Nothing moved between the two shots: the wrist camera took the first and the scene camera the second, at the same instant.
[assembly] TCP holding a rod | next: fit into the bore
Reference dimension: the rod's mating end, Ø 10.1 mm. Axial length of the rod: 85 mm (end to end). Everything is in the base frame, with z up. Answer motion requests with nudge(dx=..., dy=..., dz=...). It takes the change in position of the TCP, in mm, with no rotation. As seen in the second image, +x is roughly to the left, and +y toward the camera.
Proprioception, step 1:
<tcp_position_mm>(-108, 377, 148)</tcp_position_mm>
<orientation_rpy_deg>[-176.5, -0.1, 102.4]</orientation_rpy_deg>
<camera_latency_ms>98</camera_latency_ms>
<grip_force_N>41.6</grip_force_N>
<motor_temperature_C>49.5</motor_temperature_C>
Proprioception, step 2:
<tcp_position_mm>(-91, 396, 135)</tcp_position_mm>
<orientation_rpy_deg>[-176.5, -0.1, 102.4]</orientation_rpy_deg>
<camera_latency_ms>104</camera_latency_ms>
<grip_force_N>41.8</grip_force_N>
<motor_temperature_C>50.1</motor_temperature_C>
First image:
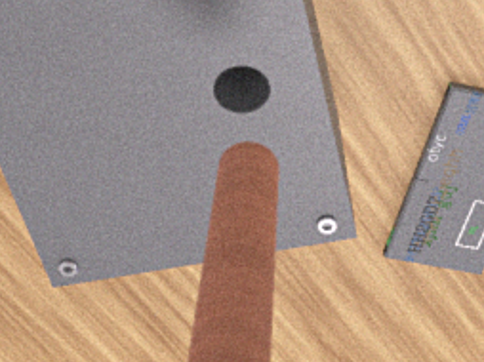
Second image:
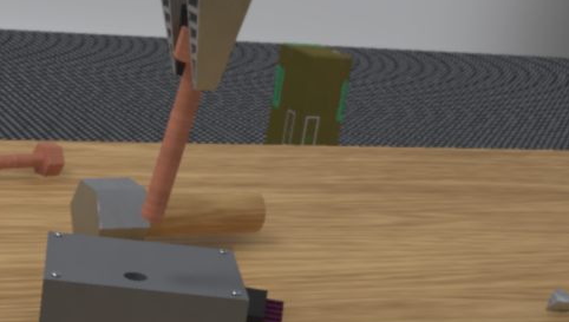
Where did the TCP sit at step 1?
(-108, 377, 148)
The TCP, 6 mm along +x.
nudge(dx=6, dy=0, dz=0)
